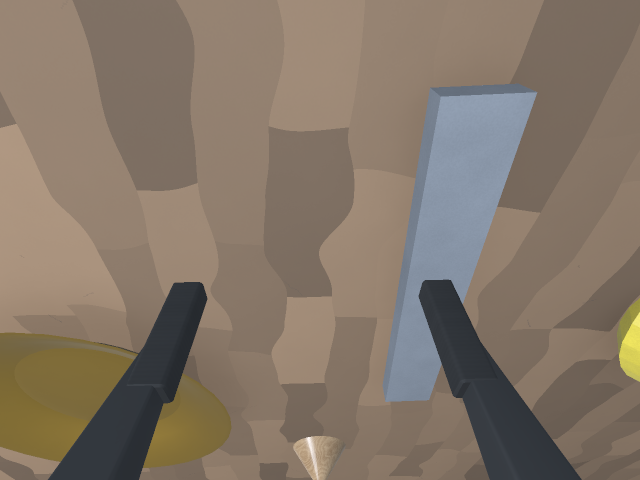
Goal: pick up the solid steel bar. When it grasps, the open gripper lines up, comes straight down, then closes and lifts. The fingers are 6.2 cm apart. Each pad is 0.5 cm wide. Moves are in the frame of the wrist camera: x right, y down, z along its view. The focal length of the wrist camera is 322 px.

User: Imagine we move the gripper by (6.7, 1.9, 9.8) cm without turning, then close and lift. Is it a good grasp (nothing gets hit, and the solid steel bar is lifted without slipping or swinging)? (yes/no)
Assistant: yes
